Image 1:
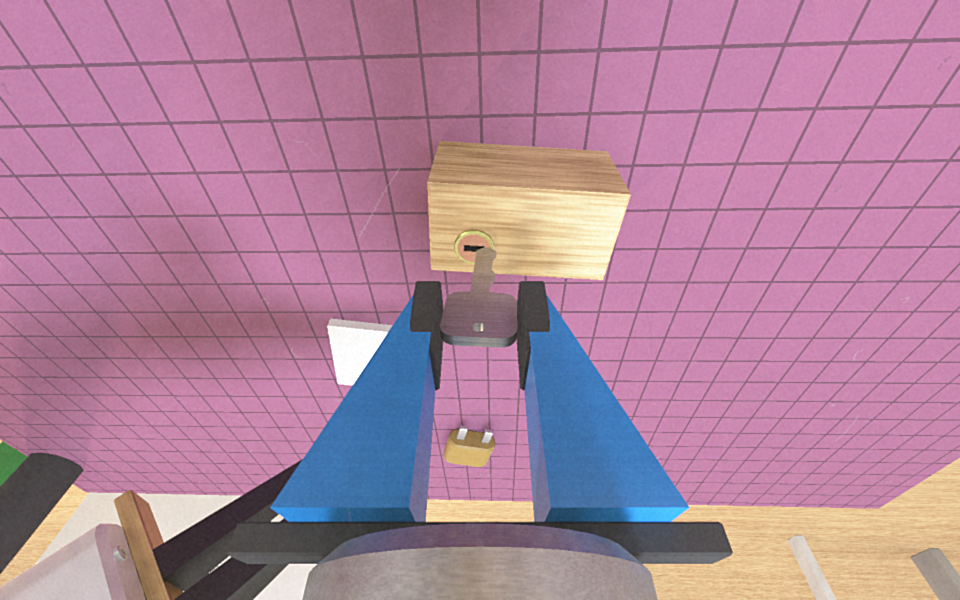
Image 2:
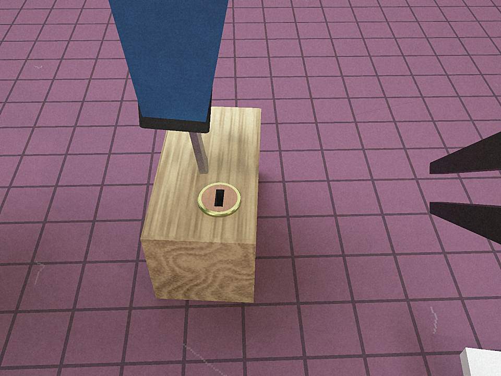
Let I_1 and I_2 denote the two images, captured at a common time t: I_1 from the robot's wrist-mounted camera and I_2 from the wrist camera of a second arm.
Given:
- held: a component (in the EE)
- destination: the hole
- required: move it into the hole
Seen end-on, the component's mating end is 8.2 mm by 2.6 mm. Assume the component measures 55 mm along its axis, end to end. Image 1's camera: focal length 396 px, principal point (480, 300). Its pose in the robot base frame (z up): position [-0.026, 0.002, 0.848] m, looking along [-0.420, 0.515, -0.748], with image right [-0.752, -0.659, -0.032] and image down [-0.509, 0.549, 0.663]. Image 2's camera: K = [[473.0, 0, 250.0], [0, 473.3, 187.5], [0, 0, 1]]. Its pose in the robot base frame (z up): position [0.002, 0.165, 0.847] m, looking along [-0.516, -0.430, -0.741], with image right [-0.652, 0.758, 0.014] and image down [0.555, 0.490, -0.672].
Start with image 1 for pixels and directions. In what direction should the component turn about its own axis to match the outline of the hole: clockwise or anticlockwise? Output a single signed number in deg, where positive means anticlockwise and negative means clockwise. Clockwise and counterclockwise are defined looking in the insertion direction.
-2.8
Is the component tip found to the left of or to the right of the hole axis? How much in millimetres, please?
5.5 mm right
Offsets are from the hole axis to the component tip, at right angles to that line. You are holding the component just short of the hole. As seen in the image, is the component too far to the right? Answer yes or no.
Yes
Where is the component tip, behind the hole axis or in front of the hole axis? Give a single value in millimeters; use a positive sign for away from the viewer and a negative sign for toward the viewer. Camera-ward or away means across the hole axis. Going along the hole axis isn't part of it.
-5.6
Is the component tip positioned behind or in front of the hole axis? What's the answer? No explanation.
In front
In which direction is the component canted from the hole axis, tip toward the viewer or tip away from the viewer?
Away
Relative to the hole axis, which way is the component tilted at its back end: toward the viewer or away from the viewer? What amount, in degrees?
6.0 degrees toward
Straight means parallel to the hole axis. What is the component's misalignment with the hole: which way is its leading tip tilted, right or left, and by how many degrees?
Right, 2.2 degrees
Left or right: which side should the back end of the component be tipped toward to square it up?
Right
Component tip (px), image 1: (487, 250)
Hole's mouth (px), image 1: (473, 248)
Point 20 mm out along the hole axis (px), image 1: (471, 277)
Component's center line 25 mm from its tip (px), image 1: (483, 284)
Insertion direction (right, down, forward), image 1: [0.03, -0.66, 0.75]
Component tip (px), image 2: (205, 171)
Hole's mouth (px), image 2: (219, 197)
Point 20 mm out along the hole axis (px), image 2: (217, 161)
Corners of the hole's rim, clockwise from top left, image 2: (216, 189), (224, 189), (222, 206), (214, 206)
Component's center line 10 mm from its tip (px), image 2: (200, 153)
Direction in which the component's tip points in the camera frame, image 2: [0.09, 0.64, 0.76]
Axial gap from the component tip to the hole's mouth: 9.0 mm
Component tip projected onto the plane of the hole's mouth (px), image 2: (206, 187)
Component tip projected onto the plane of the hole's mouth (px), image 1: (487, 238)
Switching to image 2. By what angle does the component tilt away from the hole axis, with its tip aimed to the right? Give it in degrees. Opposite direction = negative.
6.3
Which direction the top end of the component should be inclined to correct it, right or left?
It should be inclined to the right.
